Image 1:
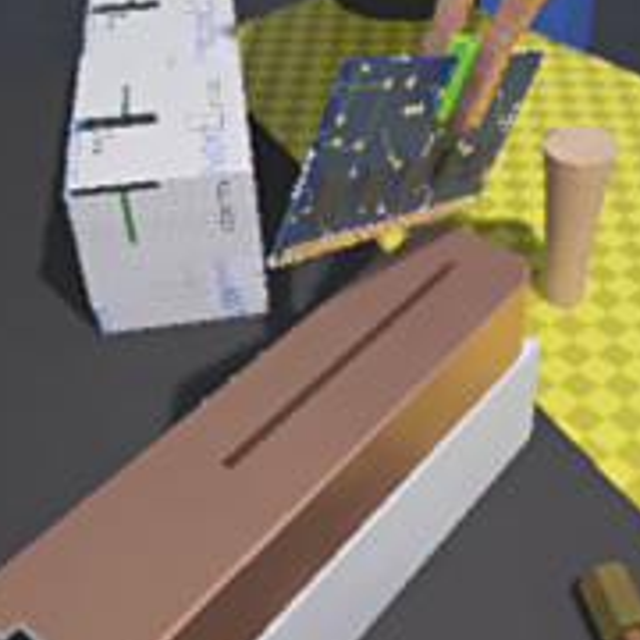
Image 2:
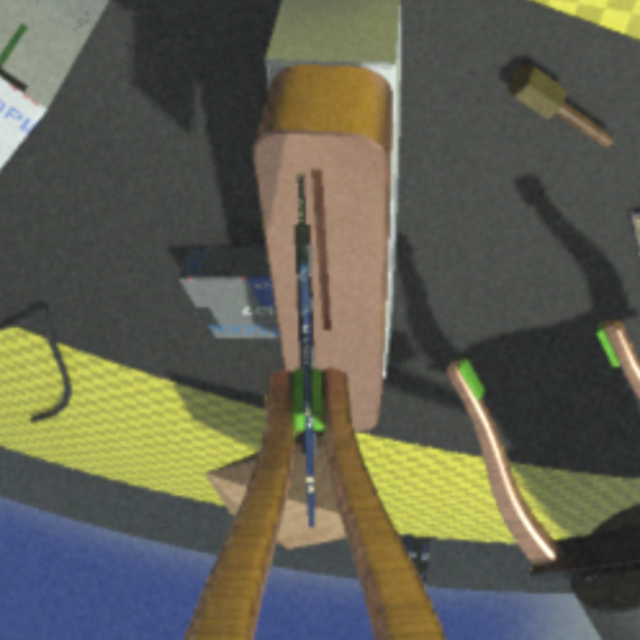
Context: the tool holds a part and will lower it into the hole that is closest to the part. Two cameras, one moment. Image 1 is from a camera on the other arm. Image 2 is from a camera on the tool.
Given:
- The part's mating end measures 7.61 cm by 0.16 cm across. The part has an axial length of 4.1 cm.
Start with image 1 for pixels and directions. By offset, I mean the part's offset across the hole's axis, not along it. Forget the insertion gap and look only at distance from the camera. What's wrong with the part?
Too far from the camera.
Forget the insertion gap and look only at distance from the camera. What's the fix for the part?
Move it toward the camera.
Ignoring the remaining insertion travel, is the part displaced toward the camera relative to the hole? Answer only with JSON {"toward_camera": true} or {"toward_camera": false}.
{"toward_camera": false}
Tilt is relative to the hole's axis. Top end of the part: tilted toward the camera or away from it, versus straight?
Away
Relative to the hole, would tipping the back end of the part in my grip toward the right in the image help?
No
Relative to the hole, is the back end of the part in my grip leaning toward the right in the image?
Yes
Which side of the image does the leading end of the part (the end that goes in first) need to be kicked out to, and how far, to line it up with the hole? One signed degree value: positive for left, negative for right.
-22.3°
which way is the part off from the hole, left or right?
right
